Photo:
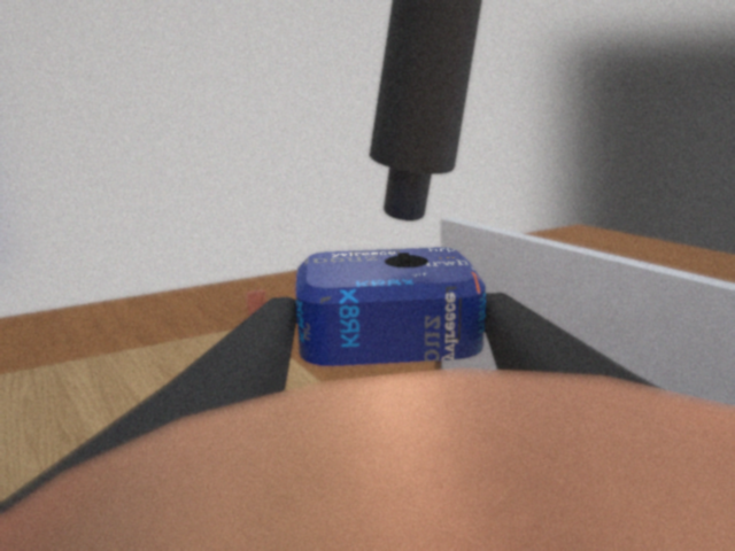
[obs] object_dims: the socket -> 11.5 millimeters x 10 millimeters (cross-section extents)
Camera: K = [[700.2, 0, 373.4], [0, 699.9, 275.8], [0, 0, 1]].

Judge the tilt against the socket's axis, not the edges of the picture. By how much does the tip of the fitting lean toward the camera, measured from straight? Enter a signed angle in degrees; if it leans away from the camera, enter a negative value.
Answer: -10°

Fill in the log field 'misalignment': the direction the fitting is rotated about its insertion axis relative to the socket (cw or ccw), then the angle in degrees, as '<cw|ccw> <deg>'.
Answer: cw 15

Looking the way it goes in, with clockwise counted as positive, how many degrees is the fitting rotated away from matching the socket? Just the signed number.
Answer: +15

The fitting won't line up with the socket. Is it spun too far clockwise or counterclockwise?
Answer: It's spun 15° too far clockwise.

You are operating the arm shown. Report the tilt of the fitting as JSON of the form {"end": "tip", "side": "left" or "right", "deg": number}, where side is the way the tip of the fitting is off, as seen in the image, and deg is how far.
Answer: {"end": "tip", "side": "left", "deg": 8}

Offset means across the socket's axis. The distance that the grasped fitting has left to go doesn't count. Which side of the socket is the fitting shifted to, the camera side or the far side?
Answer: The far side, 4 mm.
